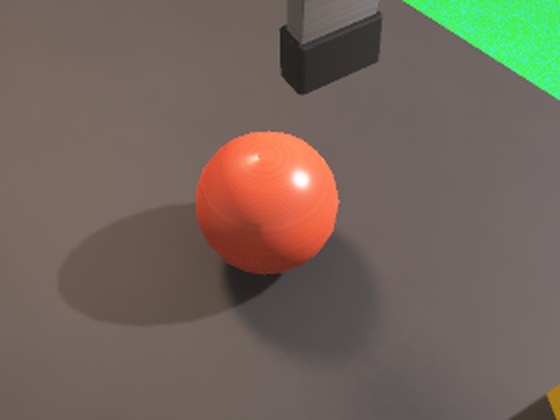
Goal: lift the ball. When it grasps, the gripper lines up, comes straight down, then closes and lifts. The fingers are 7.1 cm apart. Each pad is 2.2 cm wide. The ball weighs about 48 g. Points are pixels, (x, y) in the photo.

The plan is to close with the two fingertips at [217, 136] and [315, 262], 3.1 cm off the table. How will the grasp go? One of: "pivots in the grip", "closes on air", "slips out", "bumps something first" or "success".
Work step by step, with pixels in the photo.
Way in: clear.
The fingers overlap it by 2.2 cm from their tips.
Width at the pads: 5.1 cm
Once gripped, the pads press on it about 10° from head-on.
Weight: about 48 g
Center of mass: [267, 202], 0.2 cm horizontally from the middle of where it's gripped
The pads can hold that.
Answer: success
